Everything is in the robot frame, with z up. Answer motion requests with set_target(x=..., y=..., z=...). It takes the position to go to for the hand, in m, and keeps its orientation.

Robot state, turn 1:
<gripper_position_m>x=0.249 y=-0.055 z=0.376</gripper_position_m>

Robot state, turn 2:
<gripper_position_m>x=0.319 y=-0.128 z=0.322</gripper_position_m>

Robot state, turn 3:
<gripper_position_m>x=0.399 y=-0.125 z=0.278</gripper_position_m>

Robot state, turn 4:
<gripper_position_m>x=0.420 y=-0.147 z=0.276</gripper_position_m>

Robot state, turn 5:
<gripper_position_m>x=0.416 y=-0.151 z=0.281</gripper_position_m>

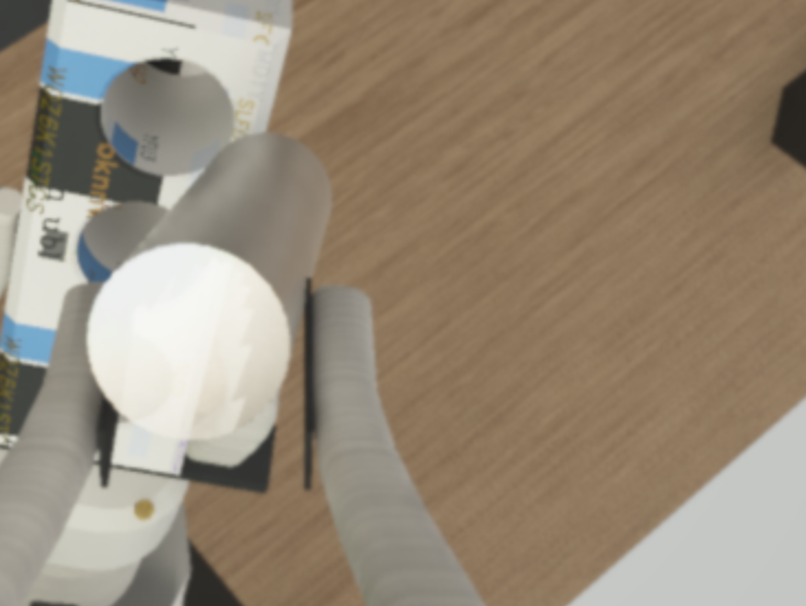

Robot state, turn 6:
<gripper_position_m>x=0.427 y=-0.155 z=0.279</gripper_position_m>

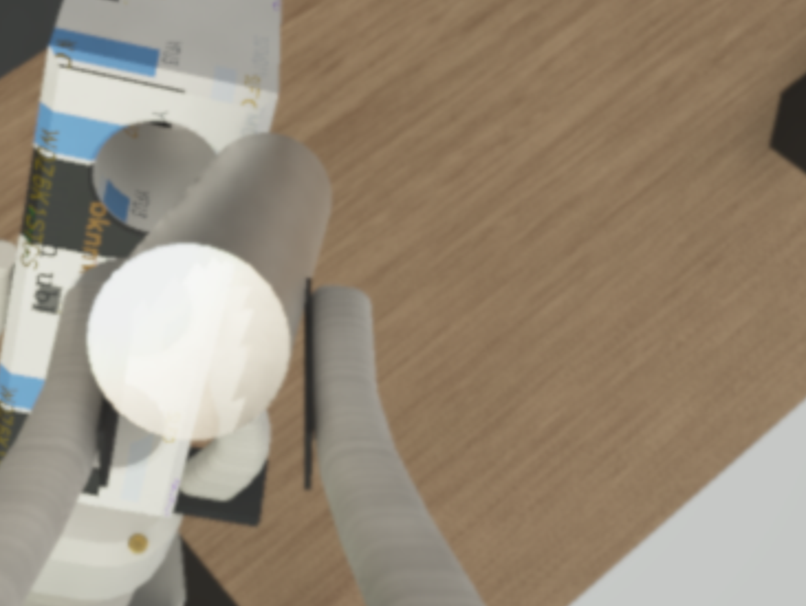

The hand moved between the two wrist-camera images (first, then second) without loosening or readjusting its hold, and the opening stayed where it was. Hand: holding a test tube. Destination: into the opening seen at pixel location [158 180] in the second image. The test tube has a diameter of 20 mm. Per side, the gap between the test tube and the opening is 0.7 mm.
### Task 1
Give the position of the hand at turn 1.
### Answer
x=0.249 y=-0.055 z=0.376
